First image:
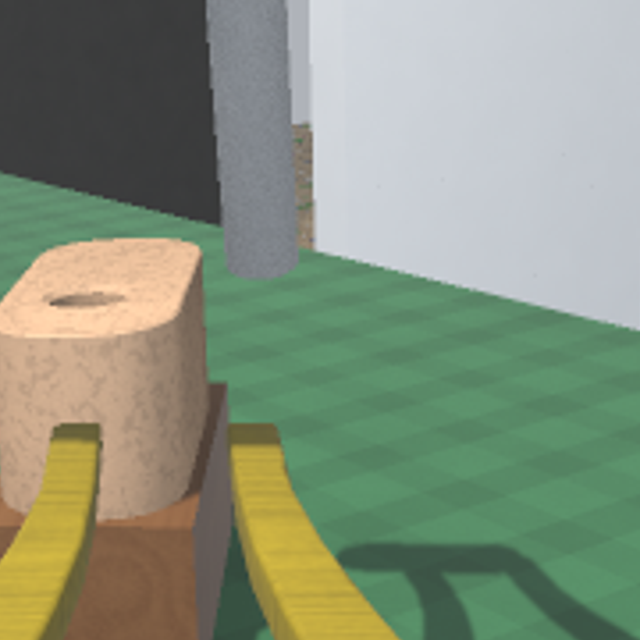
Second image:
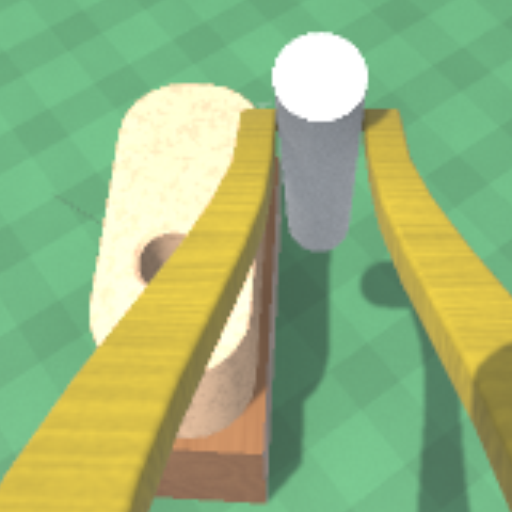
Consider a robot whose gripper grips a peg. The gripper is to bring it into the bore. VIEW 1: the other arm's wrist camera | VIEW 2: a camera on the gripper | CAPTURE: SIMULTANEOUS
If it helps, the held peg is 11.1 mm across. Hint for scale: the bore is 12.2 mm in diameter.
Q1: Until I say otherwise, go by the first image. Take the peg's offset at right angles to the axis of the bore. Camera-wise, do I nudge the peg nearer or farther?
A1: nearer

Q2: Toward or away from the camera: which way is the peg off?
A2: Away from the camera

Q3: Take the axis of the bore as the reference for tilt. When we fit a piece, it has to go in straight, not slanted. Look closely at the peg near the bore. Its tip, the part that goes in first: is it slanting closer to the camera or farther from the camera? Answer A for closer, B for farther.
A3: B

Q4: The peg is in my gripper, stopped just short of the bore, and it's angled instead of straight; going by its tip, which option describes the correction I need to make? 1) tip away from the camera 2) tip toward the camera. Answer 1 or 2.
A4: 2

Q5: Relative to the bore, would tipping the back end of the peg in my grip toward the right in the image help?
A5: Yes

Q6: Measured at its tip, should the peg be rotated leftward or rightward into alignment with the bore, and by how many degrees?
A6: Leftward, 2°
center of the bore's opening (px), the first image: (87, 295)
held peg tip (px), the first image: (261, 260)
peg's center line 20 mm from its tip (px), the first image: (254, 144)
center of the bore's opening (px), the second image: (171, 258)
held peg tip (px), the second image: (318, 221)
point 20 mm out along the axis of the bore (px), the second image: (161, 198)
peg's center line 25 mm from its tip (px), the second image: (319, 185)
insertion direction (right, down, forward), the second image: [0.05, 0.66, 0.75]
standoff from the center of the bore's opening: 3.1 mm
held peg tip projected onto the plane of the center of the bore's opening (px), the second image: (318, 230)
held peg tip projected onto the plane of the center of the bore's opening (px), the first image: (262, 280)

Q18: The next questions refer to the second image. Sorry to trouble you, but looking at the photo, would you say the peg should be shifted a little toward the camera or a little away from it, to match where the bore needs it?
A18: toward

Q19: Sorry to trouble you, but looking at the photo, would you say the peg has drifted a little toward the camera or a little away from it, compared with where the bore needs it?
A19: away
